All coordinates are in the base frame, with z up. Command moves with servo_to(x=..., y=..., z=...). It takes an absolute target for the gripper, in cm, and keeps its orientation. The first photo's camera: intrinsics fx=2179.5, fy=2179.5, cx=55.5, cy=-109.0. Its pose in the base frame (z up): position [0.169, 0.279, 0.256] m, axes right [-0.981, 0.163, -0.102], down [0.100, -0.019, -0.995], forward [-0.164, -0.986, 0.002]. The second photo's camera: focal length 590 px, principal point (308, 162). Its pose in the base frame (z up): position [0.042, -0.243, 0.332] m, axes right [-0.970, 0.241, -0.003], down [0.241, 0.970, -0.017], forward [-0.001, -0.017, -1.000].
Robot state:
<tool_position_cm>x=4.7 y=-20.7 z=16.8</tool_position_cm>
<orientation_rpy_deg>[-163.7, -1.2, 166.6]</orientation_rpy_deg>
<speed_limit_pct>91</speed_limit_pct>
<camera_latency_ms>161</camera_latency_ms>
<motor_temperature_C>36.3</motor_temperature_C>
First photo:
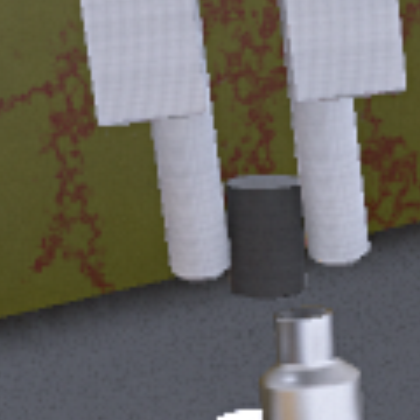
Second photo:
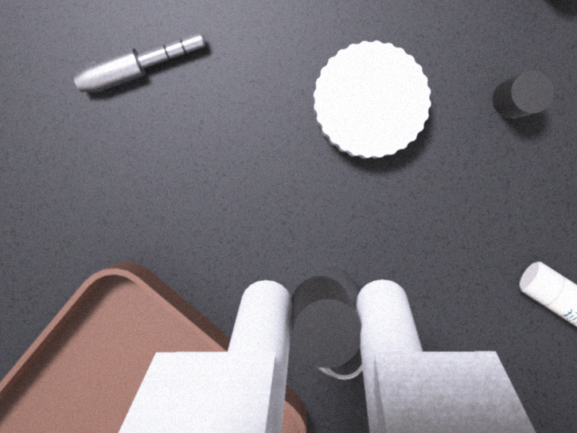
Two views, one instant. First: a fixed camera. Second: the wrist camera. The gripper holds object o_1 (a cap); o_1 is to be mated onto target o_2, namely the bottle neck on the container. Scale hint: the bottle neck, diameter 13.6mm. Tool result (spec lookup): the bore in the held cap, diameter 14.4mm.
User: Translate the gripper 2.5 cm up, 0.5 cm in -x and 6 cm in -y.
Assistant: servo_to(x=4.2, y=-26.7, z=19.3)
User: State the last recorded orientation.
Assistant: [-163.7, -1.2, 166.6]
